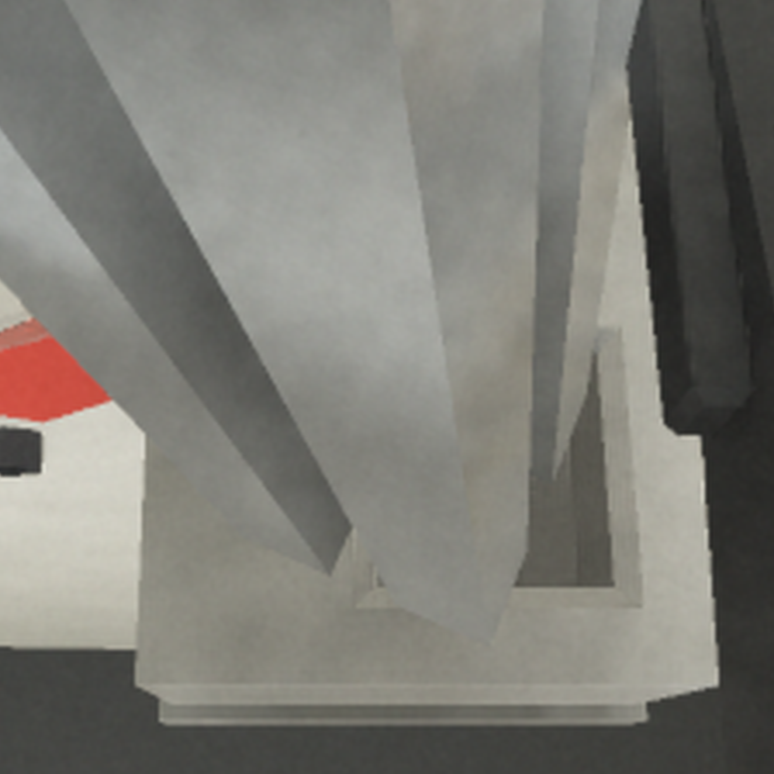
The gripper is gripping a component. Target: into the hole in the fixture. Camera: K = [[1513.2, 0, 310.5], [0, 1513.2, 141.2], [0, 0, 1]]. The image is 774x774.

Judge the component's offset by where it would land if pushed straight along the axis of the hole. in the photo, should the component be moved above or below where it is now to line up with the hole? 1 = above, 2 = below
1
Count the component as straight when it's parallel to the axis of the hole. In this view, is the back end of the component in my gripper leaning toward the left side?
Yes
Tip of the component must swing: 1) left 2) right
1
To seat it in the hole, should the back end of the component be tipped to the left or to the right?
right
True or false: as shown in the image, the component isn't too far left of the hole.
False
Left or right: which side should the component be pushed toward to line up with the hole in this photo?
right
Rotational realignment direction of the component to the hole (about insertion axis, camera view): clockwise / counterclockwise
counterclockwise
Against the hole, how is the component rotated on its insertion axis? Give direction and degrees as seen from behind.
Clockwise 24.1°
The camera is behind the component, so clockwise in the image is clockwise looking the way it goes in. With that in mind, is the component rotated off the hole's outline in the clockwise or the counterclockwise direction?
It's rotated off in the clockwise direction.
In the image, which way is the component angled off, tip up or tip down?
Tip down
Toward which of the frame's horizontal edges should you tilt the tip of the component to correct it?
Toward the top edge
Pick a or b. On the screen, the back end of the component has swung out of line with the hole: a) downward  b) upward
b
